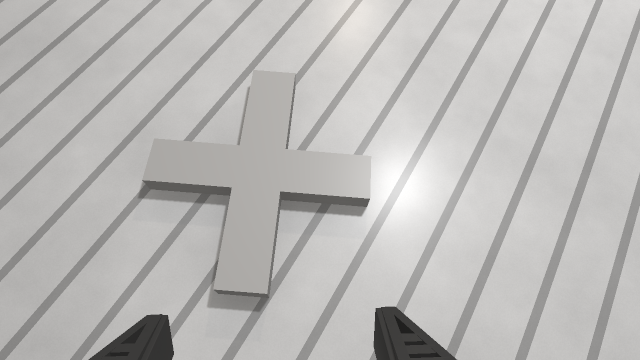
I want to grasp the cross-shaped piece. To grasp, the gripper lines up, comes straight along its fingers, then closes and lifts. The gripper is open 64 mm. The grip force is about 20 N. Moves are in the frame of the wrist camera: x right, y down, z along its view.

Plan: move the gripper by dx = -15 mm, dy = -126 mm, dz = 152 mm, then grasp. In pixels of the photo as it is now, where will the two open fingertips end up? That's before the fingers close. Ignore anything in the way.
(230, 66) and (323, 66)

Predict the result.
It's held firmly, and lifts cleanly.

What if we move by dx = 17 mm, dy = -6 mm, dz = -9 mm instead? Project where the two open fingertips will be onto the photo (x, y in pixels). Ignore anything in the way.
(218, 326) and (435, 319)

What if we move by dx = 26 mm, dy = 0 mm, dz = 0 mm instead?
(252, 334) and (453, 326)
